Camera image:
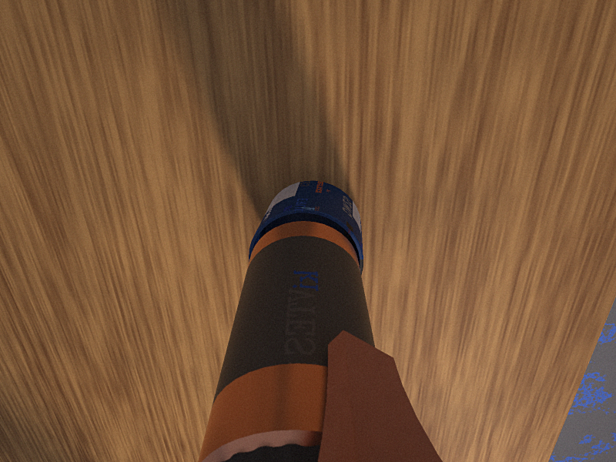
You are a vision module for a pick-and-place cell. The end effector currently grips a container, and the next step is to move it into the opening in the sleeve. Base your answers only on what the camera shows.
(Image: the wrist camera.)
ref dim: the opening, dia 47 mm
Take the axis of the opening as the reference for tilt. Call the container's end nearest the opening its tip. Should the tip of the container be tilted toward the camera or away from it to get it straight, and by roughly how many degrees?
Away from the camera, 3°

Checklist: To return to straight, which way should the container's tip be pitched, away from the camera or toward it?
The tip should be pitched 3° away from the camera.

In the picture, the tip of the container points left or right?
left

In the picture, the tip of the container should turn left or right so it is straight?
right
